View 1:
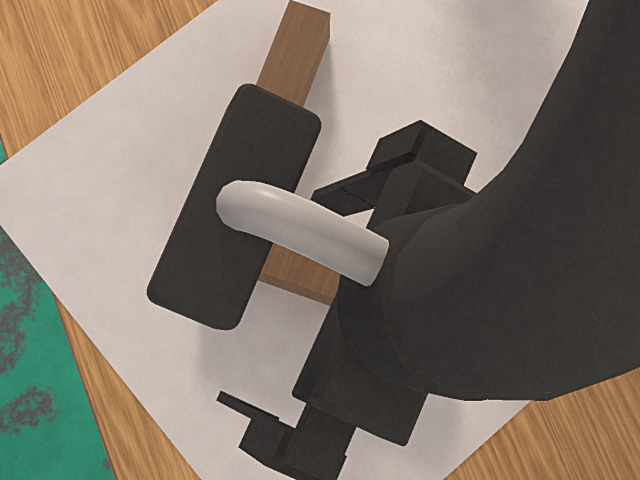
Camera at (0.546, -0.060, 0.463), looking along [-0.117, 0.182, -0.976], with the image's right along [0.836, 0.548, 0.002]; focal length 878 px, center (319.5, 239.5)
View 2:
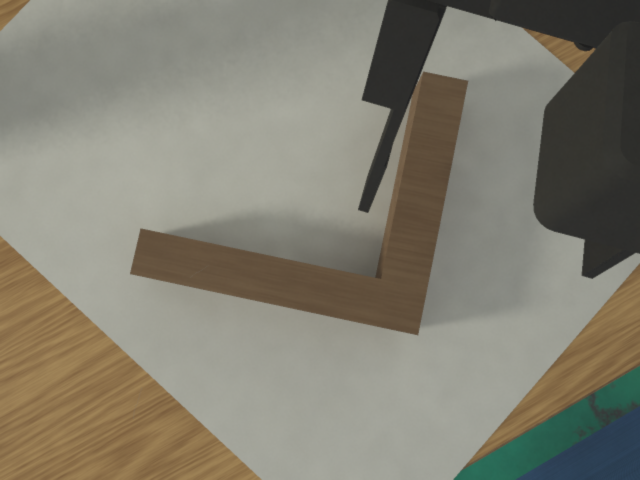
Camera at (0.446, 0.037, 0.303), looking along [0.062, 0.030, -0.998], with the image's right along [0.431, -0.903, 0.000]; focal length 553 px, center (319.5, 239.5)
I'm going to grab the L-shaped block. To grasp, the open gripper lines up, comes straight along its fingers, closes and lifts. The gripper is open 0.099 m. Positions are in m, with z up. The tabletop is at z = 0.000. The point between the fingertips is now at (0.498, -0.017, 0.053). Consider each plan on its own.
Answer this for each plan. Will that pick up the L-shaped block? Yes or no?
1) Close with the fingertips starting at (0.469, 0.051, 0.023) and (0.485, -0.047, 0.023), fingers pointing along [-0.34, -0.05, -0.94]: Yes
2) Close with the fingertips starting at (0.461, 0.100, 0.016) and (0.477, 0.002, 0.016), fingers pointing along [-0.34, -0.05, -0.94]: No
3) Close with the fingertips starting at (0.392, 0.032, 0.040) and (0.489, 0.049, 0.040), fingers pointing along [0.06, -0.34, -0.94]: No
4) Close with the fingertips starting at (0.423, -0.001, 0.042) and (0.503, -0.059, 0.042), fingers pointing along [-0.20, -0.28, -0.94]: No
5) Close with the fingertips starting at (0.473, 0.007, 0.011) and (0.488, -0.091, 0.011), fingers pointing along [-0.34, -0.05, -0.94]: No
